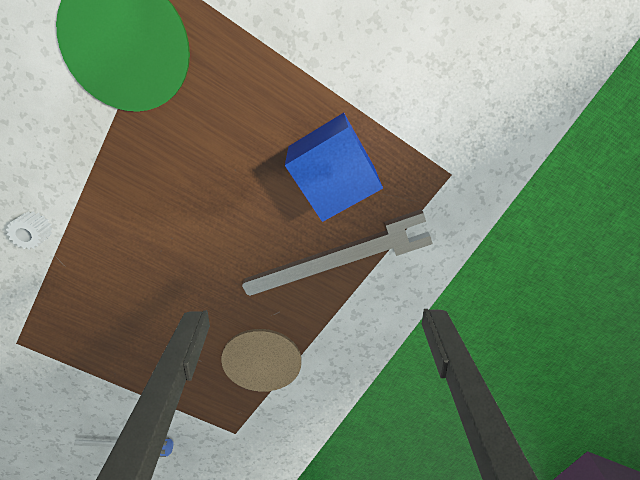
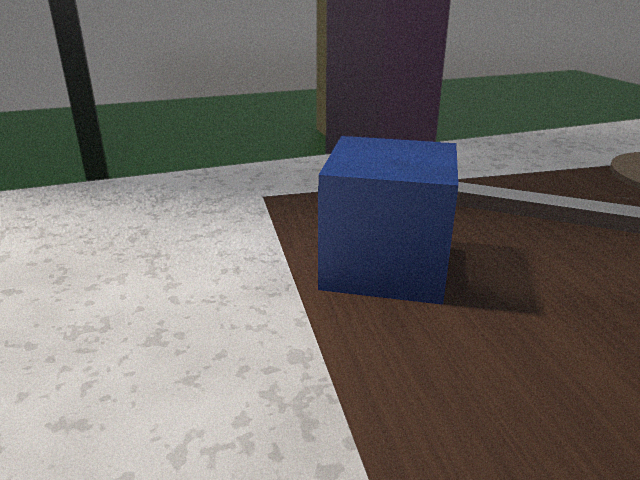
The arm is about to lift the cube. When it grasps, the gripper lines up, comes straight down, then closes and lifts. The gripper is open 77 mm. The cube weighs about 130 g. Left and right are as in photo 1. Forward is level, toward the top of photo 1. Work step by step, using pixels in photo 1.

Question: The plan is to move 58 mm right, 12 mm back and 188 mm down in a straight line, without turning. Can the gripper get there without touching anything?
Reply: Path of the gripper's tip: (315, 316) to (390, 176)
Height above the table: 229 mm to 41 mm
After 185 mm, a finger hits the cube at (335, 185).
Answer: No.
